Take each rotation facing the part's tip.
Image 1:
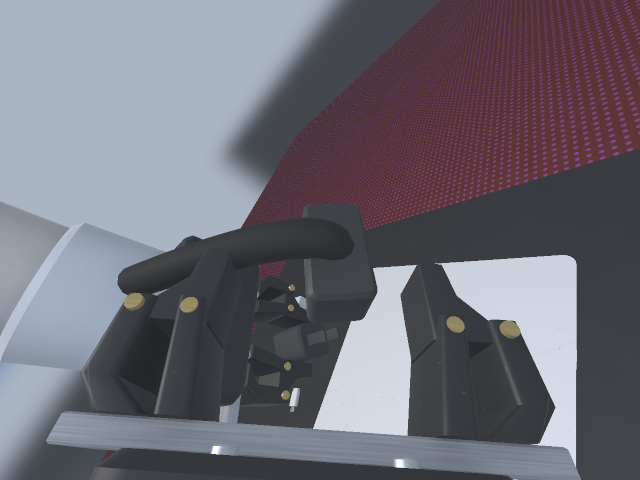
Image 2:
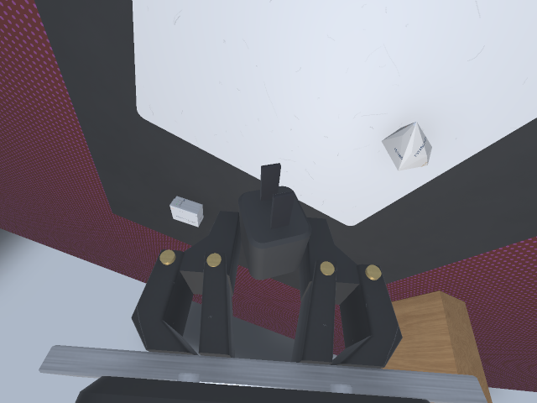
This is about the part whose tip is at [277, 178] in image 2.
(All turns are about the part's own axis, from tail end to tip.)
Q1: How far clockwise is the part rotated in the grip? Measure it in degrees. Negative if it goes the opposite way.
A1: -20

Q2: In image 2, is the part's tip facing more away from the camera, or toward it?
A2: Toward

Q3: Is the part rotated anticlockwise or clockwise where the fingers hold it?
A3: Anticlockwise

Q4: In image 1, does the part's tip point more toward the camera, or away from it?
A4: Toward
